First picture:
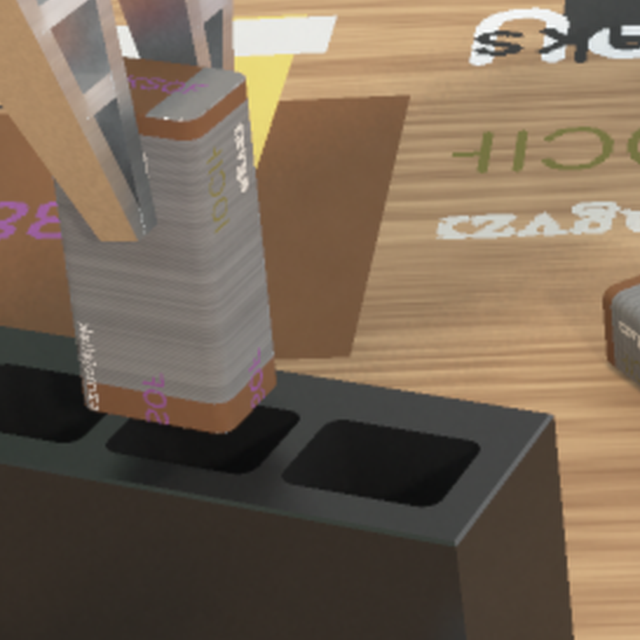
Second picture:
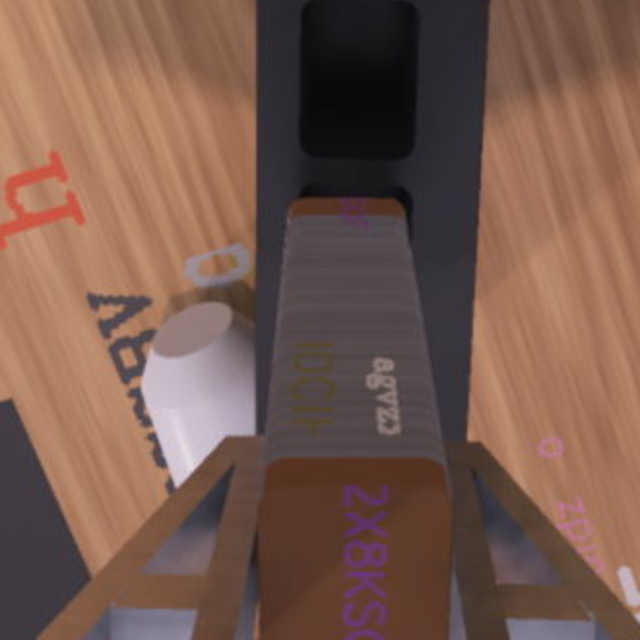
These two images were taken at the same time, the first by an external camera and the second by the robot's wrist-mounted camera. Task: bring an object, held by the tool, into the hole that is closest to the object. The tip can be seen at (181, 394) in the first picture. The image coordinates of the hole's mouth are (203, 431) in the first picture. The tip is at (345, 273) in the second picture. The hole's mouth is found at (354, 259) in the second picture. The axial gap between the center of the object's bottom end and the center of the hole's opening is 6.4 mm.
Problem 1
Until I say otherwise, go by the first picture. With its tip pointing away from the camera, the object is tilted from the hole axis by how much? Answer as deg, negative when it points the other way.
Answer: -1
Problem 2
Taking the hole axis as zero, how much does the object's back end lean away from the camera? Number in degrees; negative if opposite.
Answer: 1
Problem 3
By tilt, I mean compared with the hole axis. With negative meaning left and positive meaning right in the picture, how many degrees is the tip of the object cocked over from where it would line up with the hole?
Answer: -2°
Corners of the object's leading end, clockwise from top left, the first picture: (79, 408), (137, 353), (282, 379), (228, 436)
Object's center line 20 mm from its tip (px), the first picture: (165, 263)
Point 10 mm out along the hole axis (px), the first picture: (192, 369)
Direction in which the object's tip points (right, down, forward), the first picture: [0.04, 0.88, 0.48]
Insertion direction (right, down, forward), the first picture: [0.08, 0.86, 0.50]
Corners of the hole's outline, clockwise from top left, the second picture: (298, 182), (413, 185), (408, 334), (296, 330)
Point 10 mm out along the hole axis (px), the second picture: (353, 301)
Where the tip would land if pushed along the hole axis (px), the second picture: (346, 248)
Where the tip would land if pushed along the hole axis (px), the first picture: (188, 433)
